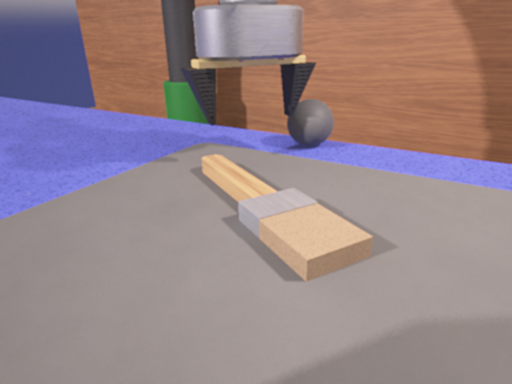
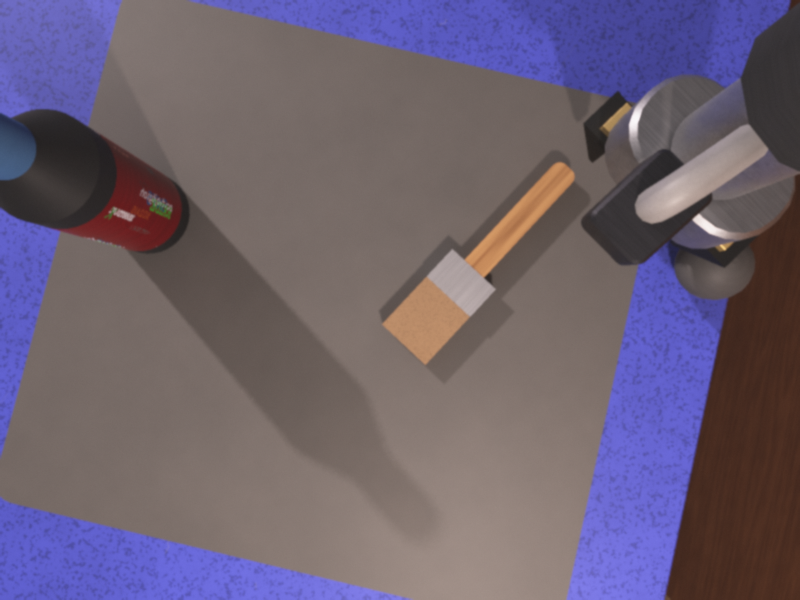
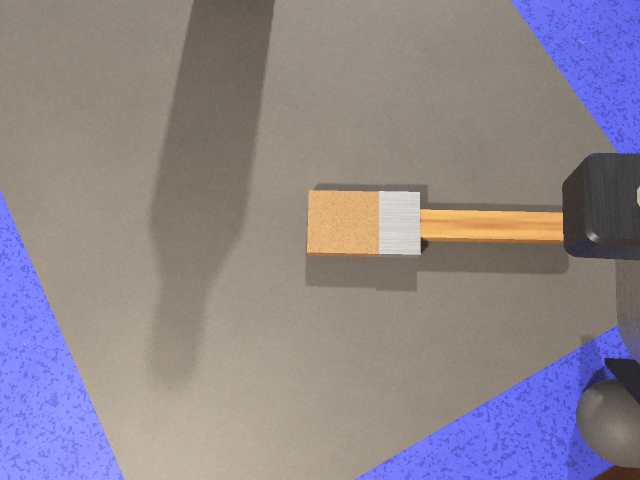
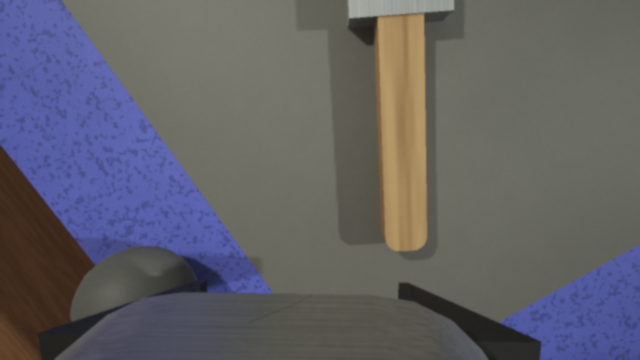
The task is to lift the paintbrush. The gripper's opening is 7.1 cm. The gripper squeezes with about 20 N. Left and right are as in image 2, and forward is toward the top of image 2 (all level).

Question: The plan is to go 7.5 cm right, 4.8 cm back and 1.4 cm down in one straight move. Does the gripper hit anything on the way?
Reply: Yes
